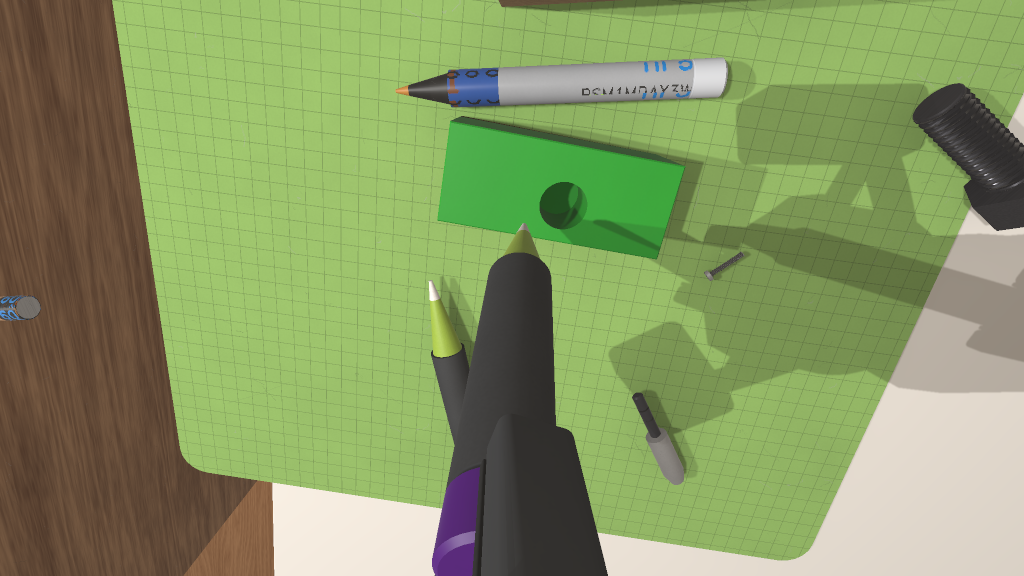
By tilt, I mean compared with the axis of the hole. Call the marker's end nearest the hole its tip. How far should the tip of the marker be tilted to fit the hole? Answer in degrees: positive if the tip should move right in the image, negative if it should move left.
-3°
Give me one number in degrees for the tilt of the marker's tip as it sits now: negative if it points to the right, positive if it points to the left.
-3°
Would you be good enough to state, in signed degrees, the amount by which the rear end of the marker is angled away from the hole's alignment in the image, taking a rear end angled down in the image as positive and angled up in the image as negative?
+9°
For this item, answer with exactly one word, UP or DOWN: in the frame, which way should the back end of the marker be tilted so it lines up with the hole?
UP
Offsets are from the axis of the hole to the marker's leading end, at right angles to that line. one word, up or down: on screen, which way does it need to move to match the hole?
up
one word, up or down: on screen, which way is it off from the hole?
down
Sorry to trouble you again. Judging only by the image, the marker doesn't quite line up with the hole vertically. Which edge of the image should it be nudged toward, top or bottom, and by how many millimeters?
Top, 2.5 mm
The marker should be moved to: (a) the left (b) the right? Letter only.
b
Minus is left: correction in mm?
16.7 mm
